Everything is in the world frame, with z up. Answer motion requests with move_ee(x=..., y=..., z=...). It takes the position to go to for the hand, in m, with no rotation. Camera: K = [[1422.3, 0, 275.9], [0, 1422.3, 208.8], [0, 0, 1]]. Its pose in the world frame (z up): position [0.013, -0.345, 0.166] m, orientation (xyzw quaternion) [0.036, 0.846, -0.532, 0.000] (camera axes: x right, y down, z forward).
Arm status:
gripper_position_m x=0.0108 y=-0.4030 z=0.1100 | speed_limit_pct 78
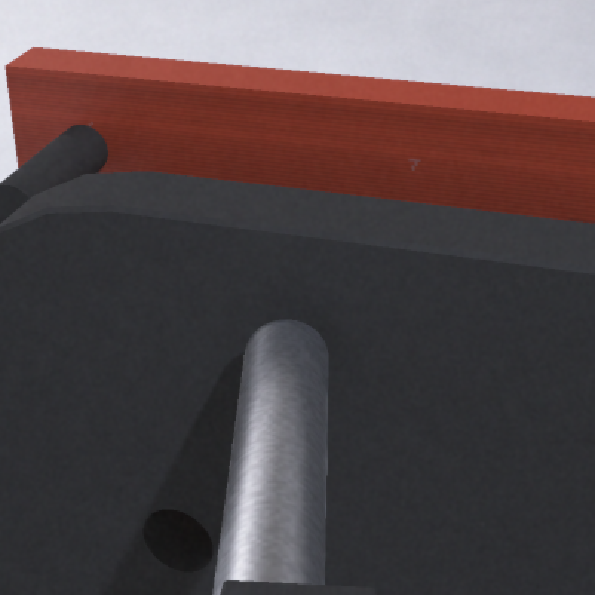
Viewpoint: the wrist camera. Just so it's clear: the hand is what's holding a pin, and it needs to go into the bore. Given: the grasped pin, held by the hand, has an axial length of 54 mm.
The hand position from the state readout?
x=0.0108 y=-0.4030 z=0.1100
